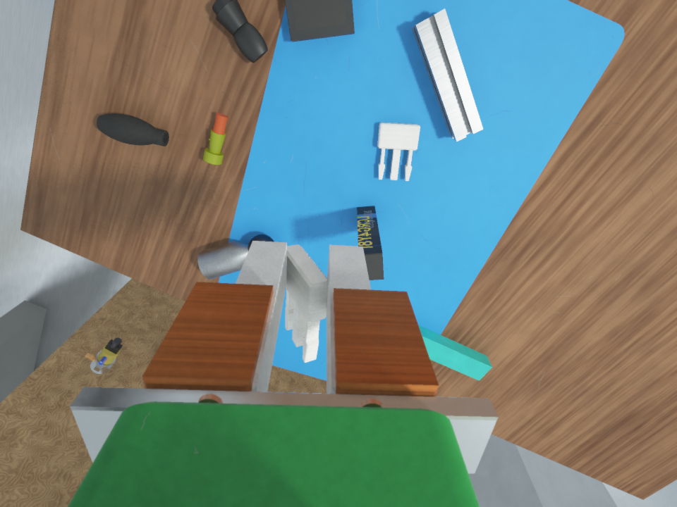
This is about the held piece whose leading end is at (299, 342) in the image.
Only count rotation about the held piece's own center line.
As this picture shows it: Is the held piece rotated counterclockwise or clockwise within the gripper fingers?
counterclockwise
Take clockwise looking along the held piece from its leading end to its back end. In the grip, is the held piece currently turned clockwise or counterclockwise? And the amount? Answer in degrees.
clockwise, 26.1°
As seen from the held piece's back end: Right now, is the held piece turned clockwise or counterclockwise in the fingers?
counterclockwise
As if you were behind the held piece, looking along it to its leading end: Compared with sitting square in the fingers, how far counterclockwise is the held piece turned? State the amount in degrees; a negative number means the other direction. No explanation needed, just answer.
26.1
